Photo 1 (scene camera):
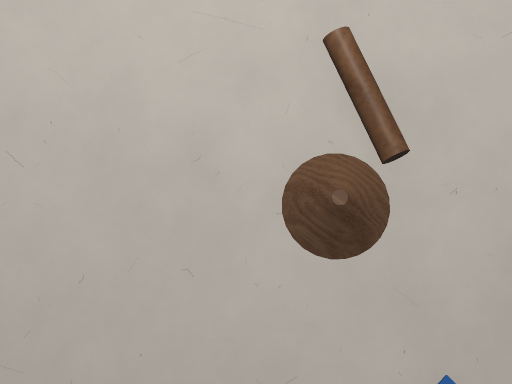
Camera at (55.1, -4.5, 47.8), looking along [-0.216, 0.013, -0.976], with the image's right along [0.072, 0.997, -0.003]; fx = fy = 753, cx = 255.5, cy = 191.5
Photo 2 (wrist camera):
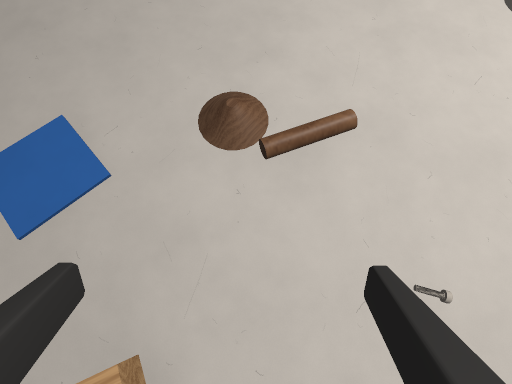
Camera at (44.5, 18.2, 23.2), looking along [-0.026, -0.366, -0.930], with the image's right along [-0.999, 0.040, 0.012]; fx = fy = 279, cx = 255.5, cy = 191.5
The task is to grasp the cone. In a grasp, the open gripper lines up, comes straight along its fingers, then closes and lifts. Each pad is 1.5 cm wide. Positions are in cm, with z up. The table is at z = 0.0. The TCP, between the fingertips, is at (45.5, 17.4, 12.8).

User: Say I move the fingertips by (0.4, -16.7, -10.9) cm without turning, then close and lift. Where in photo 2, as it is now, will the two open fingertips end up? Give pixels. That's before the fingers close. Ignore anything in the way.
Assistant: (176, 100) and (284, 102)

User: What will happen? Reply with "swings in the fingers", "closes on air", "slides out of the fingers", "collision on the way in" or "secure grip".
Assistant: slides out of the fingers
